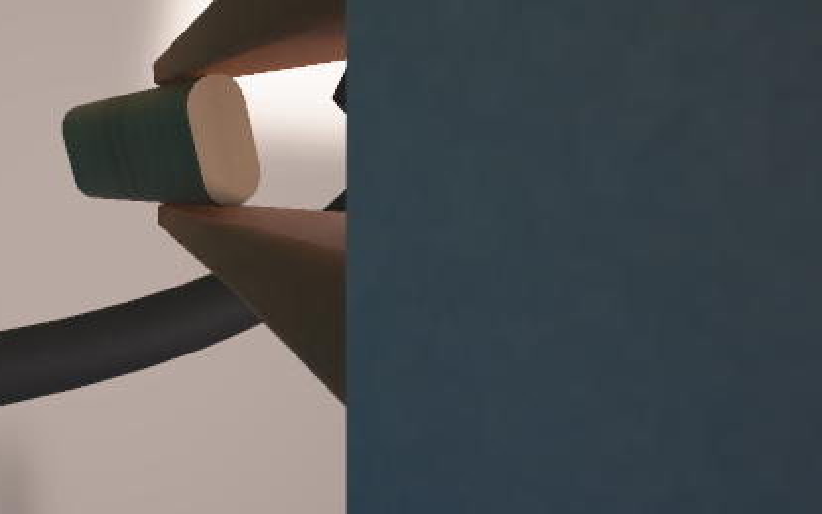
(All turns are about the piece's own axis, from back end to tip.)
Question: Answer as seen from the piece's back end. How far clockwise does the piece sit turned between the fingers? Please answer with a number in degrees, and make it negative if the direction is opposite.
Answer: -13
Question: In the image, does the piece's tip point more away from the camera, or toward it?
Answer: away
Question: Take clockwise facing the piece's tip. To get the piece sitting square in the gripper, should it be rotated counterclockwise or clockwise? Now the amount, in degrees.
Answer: 13 degrees counterclockwise
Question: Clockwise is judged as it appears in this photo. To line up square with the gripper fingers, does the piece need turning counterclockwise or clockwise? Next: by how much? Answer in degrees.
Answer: 13 degrees clockwise
